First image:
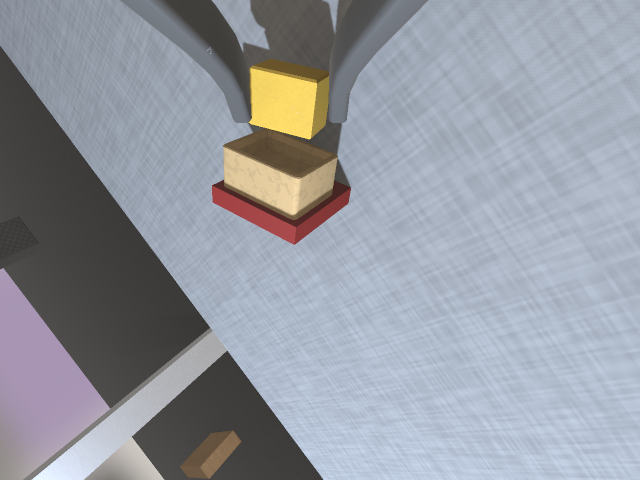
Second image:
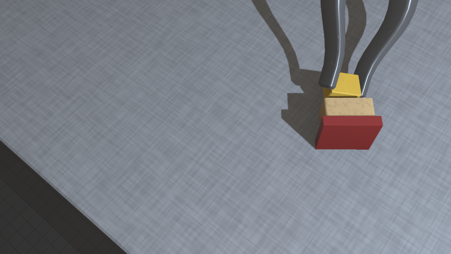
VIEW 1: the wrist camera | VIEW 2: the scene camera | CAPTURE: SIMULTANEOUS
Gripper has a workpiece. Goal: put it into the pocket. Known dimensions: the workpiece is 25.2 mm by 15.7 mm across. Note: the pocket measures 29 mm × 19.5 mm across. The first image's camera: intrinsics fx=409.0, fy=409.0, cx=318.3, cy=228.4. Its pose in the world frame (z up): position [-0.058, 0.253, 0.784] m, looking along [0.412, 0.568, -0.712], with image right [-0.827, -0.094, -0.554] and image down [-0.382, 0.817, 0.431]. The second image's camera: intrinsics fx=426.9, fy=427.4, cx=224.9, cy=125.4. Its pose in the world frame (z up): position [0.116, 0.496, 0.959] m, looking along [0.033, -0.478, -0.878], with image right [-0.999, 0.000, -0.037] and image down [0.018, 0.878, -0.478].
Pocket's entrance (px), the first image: (281, 149)
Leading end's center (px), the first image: (287, 125)
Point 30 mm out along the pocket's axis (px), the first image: (286, 70)
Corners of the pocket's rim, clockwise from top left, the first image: (236, 145), (268, 132), (325, 154), (296, 171)
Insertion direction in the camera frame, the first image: [-0.11, 0.81, 0.58]
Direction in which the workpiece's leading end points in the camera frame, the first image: [-0.12, 0.81, 0.57]
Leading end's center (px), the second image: (342, 99)
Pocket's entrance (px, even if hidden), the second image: (344, 106)
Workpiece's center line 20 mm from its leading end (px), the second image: (339, 78)
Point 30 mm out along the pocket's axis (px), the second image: (340, 75)
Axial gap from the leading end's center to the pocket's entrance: 9.1 mm
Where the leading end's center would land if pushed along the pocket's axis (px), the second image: (343, 108)
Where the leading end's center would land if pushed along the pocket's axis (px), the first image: (285, 147)

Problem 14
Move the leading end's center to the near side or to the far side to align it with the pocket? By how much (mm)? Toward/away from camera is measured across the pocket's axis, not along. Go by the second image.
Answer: Near side, 2.9 mm

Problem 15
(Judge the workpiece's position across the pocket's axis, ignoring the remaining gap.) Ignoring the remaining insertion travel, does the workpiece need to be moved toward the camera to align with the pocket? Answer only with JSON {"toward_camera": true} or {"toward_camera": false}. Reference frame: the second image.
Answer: {"toward_camera": true}

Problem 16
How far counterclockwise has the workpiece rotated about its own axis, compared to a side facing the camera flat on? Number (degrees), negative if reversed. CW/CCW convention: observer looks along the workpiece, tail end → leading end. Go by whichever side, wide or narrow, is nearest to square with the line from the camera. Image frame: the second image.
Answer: 29

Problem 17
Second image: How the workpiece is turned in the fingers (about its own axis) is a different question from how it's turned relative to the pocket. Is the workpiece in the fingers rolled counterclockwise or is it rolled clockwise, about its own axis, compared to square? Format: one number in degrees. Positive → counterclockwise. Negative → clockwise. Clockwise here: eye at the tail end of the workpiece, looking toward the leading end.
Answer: -20

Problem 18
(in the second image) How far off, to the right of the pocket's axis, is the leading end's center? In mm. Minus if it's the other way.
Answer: -0.8

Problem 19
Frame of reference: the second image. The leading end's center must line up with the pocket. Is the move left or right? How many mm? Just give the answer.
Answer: Right, 0.8 mm

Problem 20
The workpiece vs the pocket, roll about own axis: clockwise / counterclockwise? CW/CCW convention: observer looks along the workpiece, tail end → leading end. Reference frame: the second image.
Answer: Counterclockwise
